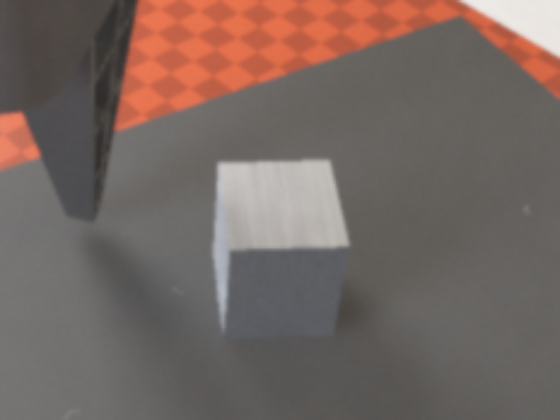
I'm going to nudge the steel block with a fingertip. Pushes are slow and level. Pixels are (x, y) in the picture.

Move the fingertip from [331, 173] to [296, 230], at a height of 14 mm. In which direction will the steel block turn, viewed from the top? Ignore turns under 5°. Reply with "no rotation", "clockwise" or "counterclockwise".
clockwise
